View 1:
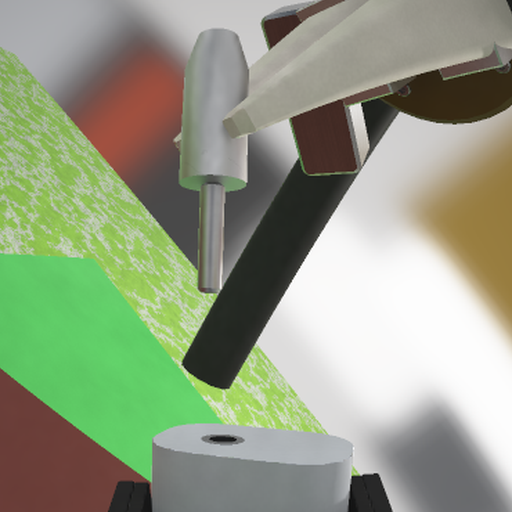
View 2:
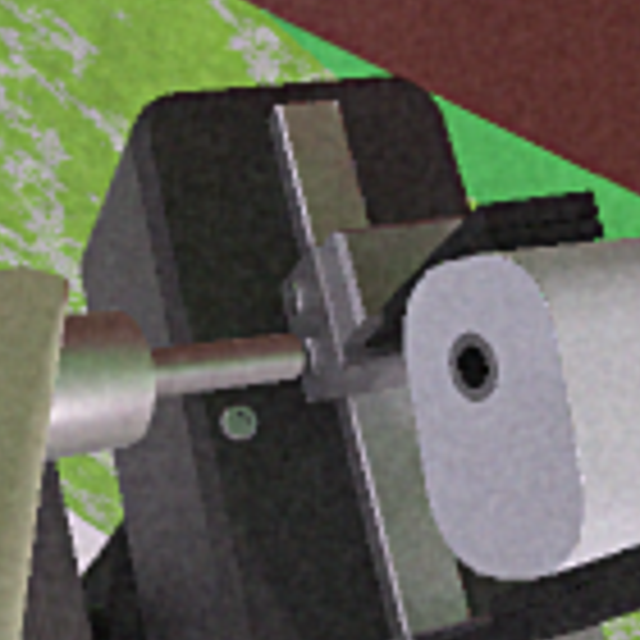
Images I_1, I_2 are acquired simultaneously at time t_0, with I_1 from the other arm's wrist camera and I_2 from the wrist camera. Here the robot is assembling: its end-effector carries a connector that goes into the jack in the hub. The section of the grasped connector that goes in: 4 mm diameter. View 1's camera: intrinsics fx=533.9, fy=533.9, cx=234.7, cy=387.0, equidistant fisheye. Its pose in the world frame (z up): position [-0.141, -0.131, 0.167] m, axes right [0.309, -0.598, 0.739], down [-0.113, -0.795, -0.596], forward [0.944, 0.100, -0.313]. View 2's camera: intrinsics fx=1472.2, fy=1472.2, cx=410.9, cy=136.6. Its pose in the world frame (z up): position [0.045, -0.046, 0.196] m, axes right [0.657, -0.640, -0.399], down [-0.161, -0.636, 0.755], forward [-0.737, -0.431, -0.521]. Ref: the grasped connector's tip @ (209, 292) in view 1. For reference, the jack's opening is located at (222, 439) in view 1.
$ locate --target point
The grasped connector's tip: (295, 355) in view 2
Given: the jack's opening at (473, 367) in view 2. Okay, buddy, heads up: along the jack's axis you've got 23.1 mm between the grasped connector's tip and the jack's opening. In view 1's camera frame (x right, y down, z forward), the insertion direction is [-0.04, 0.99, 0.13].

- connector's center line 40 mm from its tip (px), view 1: (217, 65)
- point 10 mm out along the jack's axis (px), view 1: (225, 376)
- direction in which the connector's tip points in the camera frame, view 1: [-0.03, 0.99, 0.12]
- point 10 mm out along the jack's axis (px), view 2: (397, 380)
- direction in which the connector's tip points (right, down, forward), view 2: [0.74, 0.00, 0.67]
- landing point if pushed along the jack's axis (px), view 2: (481, 326)
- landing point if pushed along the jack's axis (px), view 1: (204, 434)
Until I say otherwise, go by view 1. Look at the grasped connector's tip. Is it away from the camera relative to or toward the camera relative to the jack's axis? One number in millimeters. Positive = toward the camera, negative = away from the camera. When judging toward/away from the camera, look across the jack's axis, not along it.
-3
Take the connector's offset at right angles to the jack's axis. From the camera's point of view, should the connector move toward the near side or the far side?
Toward the near side.
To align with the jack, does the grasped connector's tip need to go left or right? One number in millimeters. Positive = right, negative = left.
+3
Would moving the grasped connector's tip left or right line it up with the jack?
right
